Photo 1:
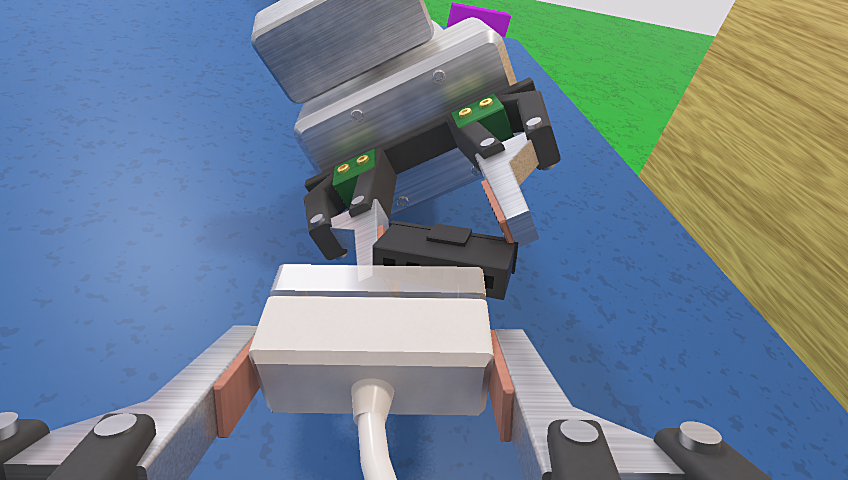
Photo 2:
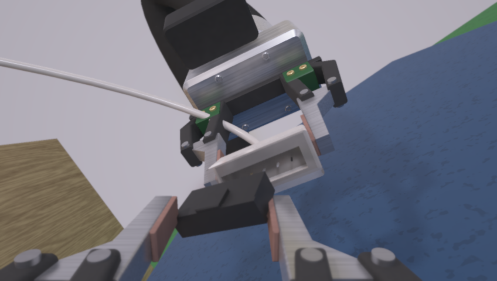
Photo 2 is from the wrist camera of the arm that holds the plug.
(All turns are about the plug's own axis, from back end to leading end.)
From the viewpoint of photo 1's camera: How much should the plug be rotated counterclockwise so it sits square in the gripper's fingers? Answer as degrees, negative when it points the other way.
28
